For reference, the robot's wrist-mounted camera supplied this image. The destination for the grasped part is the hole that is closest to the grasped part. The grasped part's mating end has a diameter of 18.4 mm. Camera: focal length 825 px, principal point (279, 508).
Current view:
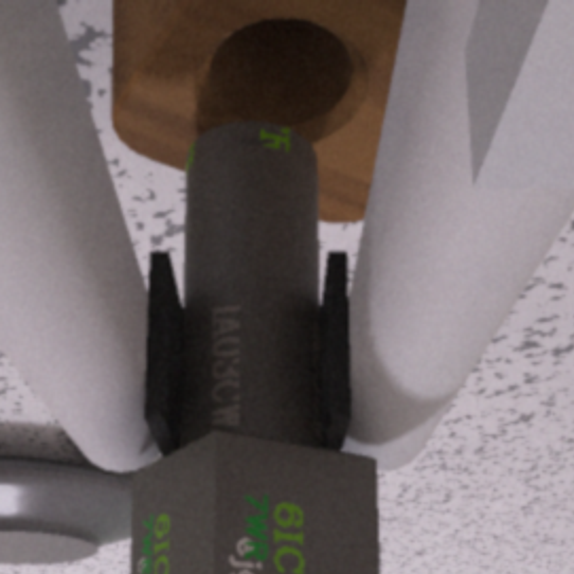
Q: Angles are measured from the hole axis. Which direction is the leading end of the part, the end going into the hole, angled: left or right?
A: right
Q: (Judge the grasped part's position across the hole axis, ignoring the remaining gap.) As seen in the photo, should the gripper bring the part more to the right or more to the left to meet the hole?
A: It should bring it more to the right.
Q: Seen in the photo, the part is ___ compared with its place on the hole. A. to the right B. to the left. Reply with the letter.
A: B
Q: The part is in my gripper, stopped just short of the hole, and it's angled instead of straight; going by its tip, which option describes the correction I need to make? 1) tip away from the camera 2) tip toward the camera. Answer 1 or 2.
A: 1
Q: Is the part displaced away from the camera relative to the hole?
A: Yes
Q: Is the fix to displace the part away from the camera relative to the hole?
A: No
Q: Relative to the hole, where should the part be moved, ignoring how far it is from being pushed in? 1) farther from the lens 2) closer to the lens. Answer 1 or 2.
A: 2
